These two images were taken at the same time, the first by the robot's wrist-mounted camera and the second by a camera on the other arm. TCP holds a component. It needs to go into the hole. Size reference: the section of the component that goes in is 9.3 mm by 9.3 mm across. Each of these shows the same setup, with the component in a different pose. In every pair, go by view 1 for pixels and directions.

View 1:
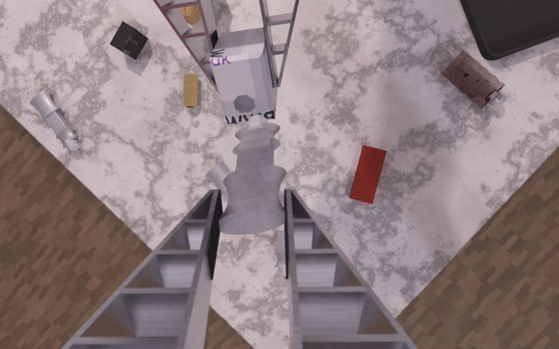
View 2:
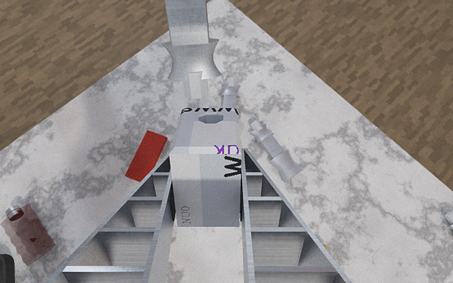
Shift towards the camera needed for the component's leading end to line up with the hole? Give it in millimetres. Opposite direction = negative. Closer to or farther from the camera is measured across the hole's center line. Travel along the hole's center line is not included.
4.5

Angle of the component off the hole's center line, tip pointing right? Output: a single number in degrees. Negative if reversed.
-2

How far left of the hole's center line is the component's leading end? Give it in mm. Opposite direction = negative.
-7.9

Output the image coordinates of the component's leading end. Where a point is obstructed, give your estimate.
[258, 123]

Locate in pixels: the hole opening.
[244, 104]

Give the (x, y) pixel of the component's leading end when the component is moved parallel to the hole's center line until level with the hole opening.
[259, 116]

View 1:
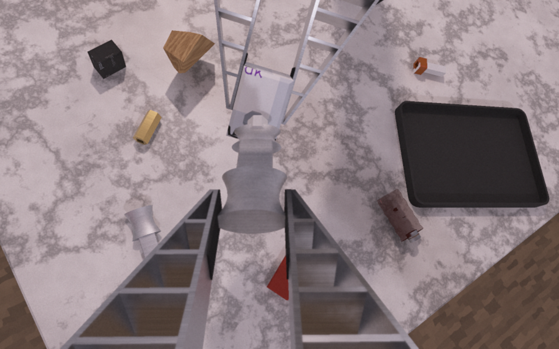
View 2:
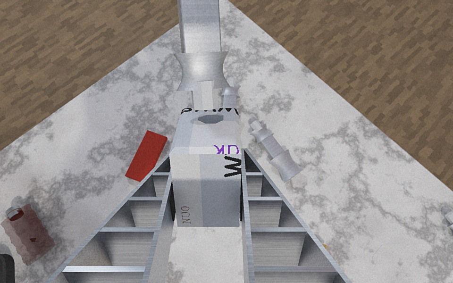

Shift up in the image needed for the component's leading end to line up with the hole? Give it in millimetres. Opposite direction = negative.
0.1

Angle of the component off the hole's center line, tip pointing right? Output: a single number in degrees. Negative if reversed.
2

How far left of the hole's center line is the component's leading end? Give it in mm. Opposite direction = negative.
-2.0

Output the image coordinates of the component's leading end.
[258, 123]

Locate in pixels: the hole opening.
[253, 121]

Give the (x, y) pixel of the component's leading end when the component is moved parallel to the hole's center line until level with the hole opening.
[258, 121]
